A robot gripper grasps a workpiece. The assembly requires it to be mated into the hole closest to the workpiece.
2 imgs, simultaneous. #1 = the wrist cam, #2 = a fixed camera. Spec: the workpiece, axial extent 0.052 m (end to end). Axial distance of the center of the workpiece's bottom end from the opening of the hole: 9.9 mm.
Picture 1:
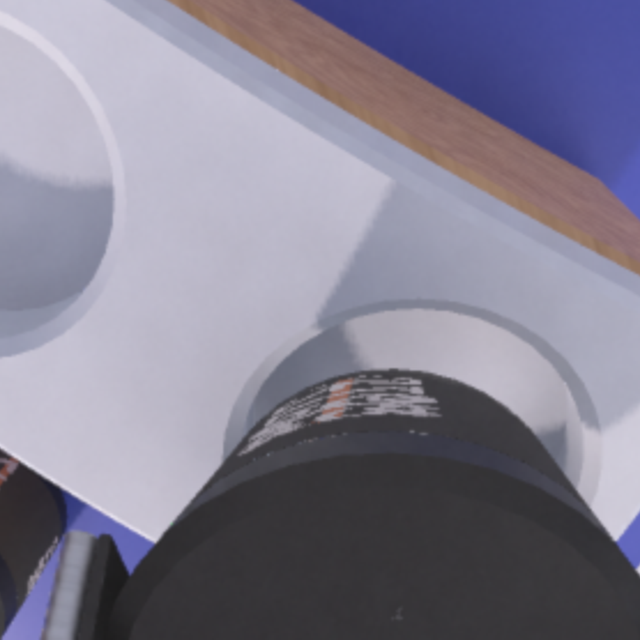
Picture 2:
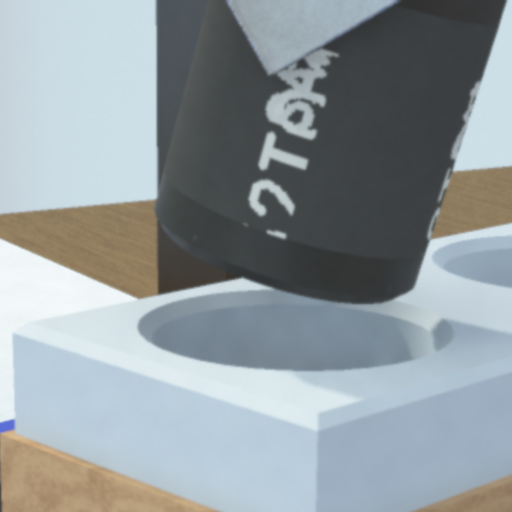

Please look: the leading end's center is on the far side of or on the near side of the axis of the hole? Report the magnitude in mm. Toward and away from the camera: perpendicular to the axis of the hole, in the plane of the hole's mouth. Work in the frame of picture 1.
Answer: far side, 3 mm
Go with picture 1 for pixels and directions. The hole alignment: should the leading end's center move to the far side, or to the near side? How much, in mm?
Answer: near side, 3 mm
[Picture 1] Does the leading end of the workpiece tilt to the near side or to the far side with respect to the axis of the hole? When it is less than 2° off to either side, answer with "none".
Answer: far side
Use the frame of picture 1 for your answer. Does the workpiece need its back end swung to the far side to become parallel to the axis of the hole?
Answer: yes
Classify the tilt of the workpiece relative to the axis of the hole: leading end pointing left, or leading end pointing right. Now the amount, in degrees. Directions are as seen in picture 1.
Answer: 0°
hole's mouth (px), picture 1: [413, 469]
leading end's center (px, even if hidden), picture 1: [390, 528]
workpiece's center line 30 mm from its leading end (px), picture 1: [387, 614]
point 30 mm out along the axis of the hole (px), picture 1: [419, 602]
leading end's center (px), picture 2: [282, 256]
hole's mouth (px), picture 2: [296, 326]
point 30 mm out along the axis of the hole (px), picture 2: [300, 123]
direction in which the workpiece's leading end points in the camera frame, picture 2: [-0.29, 0.90, 0.33]
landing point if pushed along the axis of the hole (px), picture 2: [281, 320]
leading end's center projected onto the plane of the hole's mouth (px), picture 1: [390, 489]
